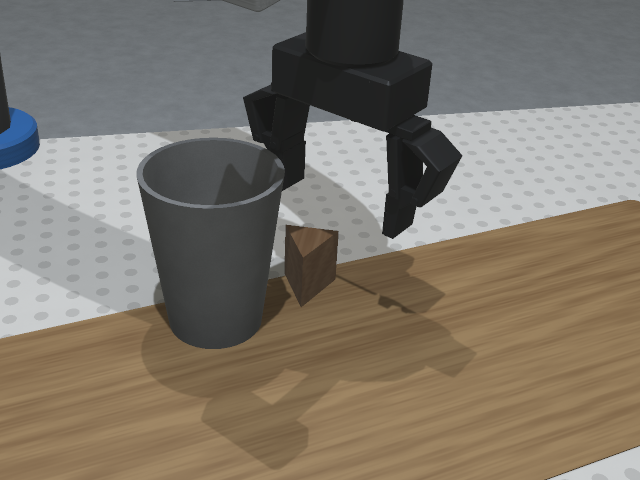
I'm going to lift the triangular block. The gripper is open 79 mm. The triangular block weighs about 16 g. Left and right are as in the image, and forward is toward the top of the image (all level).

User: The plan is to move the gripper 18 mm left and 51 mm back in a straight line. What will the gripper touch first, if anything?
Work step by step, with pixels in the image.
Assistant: Path of the gripper's tip: [341, 205] to [313, 247]
Height above the table: 67 mm to 67 mm
After 24 mm, a finger hits the cup at [251, 143].
Answer: The cup
